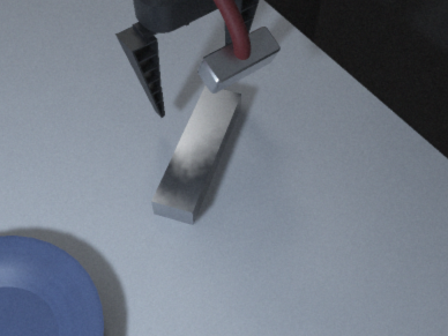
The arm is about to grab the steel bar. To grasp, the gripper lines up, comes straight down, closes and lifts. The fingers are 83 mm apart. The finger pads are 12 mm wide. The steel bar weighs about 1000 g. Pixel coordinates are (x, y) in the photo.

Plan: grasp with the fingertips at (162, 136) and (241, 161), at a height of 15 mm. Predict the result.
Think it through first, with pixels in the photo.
Way in: clear.
The fingers overlap it by 7 mm from their tips.
Width at the pads: 39 mm
Once gripped, the pads press on it head-on.
Weight: about 1000 g
Center of mass: (199, 151), 0 mm horizontally from the middle of where it's gripped
The pads can hold that.
Answer: It's held firmly, and lifts cleanly.
